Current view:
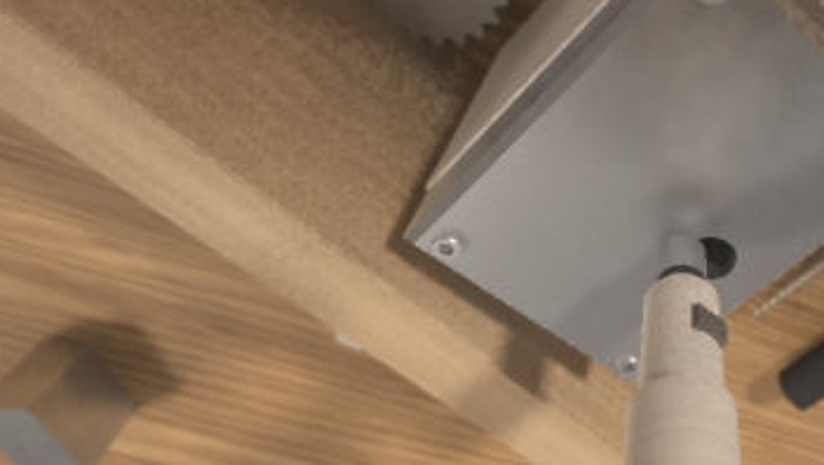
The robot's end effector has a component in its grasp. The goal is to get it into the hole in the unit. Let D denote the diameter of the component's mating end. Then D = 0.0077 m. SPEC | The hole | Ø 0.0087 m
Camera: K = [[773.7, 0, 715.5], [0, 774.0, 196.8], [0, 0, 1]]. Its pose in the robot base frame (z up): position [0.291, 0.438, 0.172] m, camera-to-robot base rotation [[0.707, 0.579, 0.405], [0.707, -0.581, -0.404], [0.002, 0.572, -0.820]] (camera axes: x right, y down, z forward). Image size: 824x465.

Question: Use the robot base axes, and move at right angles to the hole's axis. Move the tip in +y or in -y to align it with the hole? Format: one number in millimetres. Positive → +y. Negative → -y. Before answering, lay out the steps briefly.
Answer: Move right ≈ 4.5 mm, along [0.73, 0.68, 0.00]
Move away from the camera ≈ 1.4 mm, along [0.68, -0.73, 0.00]
y: 4.5 × 0.68 + 1.4 × -0.73 = 2.0 mm
So: 2.0
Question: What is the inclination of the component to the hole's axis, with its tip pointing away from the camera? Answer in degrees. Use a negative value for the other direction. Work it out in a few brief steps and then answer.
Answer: If it were straight, the component would be seen about 39° from end-on
It's seen about 38° from end-on
Its back end leans 39 - 38 = 1° toward the camera, so its tip points away from the camera
So: 1
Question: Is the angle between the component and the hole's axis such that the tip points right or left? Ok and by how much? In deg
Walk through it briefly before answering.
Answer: Tip at (681, 252)
30 mm back along its center line: (681, 399)
If it were straight, that would be at (673, 401)
The difference has a component of 8.1 px right
At about 7.88 px/mm, that's 8.1 / 7.88 = 1.0 mm
Its back end leans asin(1.0 / 30) = 2° that way, so its tip points left
So: Left, 2°
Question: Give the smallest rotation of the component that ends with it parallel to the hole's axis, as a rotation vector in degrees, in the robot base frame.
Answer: [2, -1, 0]
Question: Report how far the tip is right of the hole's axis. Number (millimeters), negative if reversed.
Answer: -4.5
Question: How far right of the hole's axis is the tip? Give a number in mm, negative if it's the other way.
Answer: -4.5
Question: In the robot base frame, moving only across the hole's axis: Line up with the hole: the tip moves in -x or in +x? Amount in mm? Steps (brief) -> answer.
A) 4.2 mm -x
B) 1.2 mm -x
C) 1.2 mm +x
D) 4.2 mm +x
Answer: Move right ≈ 4.5 mm, along [0.73, 0.68, 0.00]
Move away from the camera ≈ 1.4 mm, along [0.68, -0.73, 0.00]
x: 4.5 × 0.73 + 1.4 × 0.68 = 4.2 mm
So: D
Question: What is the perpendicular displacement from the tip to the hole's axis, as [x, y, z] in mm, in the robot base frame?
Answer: [4.3, 2.0, 0.0]
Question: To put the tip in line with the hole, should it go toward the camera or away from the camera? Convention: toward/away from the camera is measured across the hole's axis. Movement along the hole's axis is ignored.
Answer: Away
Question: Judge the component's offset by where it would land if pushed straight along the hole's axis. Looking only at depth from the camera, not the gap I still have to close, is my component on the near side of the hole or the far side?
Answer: It's on the near side.
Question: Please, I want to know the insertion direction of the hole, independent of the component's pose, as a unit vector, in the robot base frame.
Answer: [0.00, 0.00, -1.00]
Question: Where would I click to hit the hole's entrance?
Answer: (709, 259)
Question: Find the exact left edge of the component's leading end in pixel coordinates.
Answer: (657, 252)
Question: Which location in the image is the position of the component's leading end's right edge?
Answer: (705, 252)
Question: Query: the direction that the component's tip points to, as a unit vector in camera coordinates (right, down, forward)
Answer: [-0.04, -0.56, 0.83]
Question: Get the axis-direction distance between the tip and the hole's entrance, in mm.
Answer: 0.3 mm
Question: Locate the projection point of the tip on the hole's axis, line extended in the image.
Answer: (709, 260)
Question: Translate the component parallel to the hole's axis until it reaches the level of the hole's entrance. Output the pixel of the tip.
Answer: (681, 251)
